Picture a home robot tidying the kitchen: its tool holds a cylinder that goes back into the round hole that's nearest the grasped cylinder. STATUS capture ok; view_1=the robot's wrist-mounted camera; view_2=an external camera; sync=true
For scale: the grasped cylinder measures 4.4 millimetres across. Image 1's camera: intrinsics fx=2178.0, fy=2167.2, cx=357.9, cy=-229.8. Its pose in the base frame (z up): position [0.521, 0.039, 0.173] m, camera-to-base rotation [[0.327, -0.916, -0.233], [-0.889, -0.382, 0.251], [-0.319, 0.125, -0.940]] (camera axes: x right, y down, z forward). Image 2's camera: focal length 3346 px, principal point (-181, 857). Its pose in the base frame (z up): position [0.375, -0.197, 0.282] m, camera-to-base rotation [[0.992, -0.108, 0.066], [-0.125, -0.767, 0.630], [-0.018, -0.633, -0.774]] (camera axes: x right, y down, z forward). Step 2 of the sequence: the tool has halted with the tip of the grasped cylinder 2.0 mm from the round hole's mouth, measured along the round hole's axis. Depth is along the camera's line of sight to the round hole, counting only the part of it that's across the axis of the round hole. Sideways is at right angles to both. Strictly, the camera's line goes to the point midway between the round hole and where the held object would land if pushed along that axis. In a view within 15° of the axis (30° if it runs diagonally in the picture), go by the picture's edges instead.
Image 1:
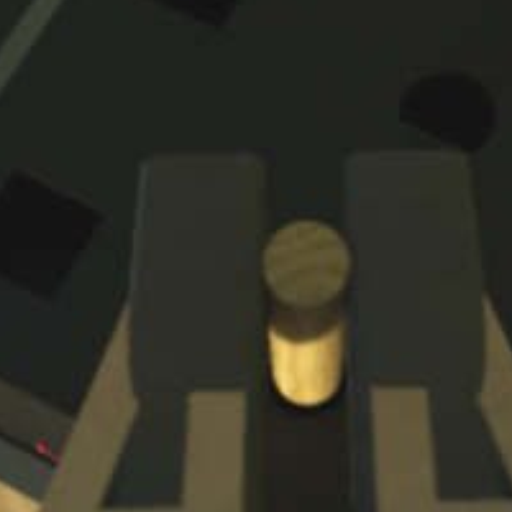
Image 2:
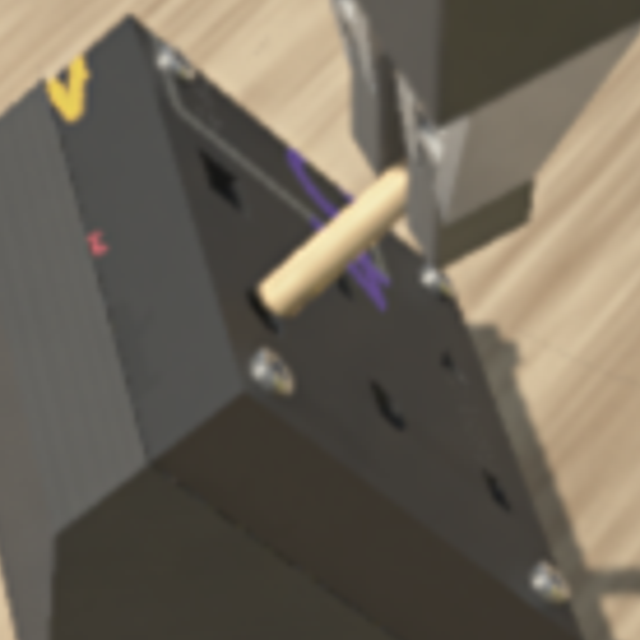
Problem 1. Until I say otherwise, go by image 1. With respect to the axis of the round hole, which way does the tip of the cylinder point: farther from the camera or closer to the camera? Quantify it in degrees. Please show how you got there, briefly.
If it were straight, the cylinder would be seen about 20° from end-on
It's seen about 10° from end-on
Its back end leans 20 - 10 = 10° closer to the camera, so its tip points farther from the camera
Answer: farther, 10°
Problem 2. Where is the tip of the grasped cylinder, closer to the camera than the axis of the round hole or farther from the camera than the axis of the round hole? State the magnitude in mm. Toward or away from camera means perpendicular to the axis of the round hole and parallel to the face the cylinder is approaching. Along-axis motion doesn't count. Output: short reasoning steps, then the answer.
Image 1: tip at (307, 369), round hole at (307, 372)
Image 2: tip at (277, 300), round hole at (265, 311)
Let g be the gap along the axis, d the offset away from image 1's camera, and s the offset to the right in image 1
s ≈ 0.1 mm
In image 1 it looks 0.2 mm out along the axis: 0.33 g + 0.94 d = 0.2
In image 2 it looks 1.8 mm out along the axis: 0.95 g + 0.28 d - 0.11 s = 1.8
Solving: g = 2.1 mm, d = -0.5 mm
Answer: closer, 0.5 mm
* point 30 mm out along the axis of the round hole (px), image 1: (304, 180)
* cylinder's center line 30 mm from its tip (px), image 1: (306, 269)
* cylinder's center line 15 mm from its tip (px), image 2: (378, 210)
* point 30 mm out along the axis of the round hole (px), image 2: (494, 133)
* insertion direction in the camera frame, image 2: [-0.70, 0.52, 0.49]
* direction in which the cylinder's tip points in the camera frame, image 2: [-0.60, 0.50, 0.63]
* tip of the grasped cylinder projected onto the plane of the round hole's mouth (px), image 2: (262, 311)
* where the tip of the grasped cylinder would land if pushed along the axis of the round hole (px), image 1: (308, 380)
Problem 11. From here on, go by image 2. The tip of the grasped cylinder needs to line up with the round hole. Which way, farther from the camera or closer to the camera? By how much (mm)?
farther, 0.5 mm
